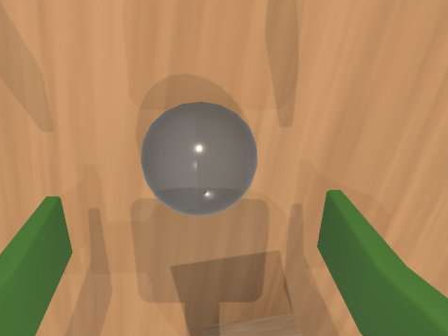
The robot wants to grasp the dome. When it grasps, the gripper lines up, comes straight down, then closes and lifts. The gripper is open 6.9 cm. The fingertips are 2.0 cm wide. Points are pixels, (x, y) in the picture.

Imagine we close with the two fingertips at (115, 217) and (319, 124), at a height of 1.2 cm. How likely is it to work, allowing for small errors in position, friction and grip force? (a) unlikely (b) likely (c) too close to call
c
